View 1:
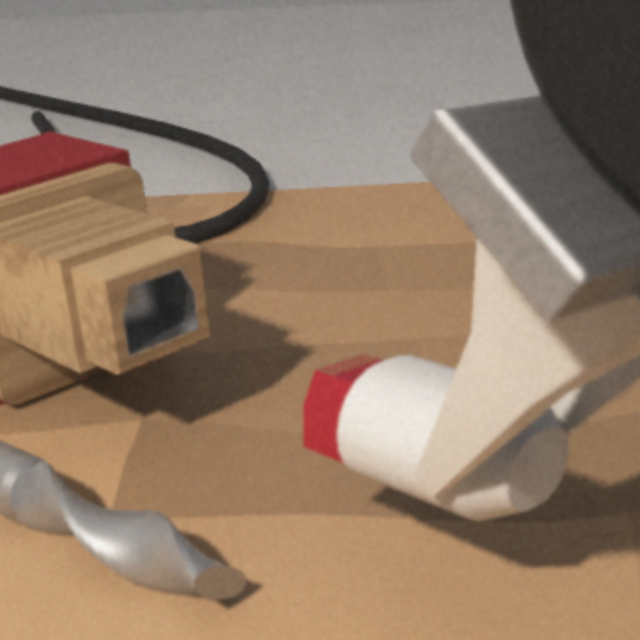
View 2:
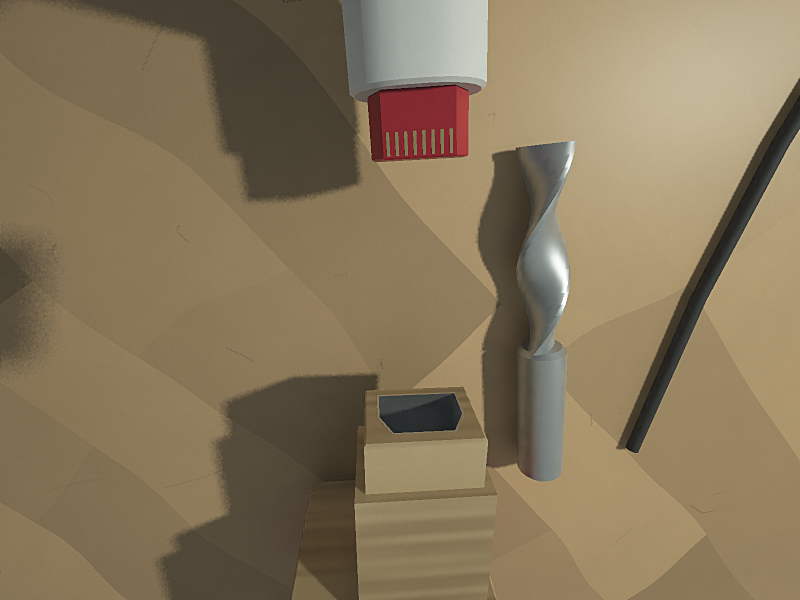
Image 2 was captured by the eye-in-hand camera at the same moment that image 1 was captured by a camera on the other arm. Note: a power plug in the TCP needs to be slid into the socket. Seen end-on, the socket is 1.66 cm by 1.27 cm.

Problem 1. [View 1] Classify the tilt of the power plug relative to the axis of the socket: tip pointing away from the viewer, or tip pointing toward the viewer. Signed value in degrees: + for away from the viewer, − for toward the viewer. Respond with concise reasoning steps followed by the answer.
Tip at (337, 397)
30 mm back along its center line: (484, 449)
If it were straight, that would be at (477, 454)
The difference has a component of 5.2 px away from the viewer
At about 3.91 px/mm, that's 5.2 / 3.91 = 1.3 mm
Its rear end leans asin(1.3 / 30) = 2° that way, so its tip points toward the viewer
Final answer: -2

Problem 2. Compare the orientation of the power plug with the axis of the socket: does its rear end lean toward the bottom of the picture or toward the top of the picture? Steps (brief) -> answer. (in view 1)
Tip at (337, 397)
30 mm back along its center line: (484, 449)
If it were straight, that would be at (477, 454)
The difference has a component of 6.7 px toward the top of the picture
At about 6.85 px/mm, that's 6.7 / 6.85 = 1.0 mm
Its rear end leans asin(1.0 / 30) = 2° that way, so its tip points toward the bottom of the picture
Final answer: up

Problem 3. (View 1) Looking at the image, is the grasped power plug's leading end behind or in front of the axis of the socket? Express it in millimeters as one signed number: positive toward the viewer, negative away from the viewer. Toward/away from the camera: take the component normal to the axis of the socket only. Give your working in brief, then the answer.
View 1: tip at (337, 397), socket at (159, 310)
View 2: tip at (419, 159), socket at (420, 411)
Let g be the gap along the axis, d the offset away from view 1's camera, and s the offset downward in view 1
s ≈ 2.8 mm
In view 1 it looks 32.1 mm out along the axis: 0.62 g + 0.78 d - 0.01 s = 32.1
In view 2 it looks -1.0 mm across the axis (right is positive): -0.89 d + 0.46 s = -1.0
Solving: g = 48.6 mm, d = 2.6 mm
Final answer: -2.6

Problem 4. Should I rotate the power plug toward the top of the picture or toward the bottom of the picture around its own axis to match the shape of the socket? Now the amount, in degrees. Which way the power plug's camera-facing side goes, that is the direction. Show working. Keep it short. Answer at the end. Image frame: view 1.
Across its tip, its midline runs from (336, 433) to (338, 361)
Matched to the socket, that would run from (339, 431) to (335, 362)
So it's rolled about 7° toward the top of the picture
Final answer: 7 degrees down

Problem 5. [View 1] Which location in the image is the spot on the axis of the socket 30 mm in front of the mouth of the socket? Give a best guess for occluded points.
(261, 349)

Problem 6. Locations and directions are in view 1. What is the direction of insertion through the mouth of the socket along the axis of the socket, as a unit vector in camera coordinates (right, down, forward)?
[-0.63, -0.37, 0.68]

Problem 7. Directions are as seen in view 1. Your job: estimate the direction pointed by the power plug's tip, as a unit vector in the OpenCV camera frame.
[-0.67, -0.35, 0.65]

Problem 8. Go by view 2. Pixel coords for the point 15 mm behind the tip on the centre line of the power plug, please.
(416, 59)

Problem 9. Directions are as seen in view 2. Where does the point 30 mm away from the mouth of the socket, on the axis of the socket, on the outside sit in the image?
(423, 267)

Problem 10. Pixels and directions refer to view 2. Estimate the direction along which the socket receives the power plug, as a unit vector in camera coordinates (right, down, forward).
[0.00, 0.95, 0.32]

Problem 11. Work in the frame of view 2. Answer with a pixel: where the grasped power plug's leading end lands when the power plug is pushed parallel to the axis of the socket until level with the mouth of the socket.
(416, 401)

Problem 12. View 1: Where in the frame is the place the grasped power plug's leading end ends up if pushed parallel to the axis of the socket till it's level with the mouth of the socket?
(164, 328)
